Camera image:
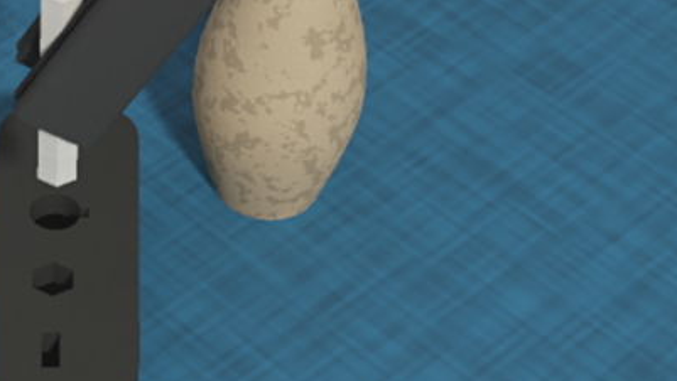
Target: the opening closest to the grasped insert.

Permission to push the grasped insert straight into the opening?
Yes. It's lined up and straight, so slide it straight in.
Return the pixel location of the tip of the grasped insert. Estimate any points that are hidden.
(57, 172)
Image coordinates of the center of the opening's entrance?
(53, 278)
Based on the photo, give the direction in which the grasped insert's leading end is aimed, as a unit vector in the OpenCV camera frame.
[0.01, 0.63, 0.77]
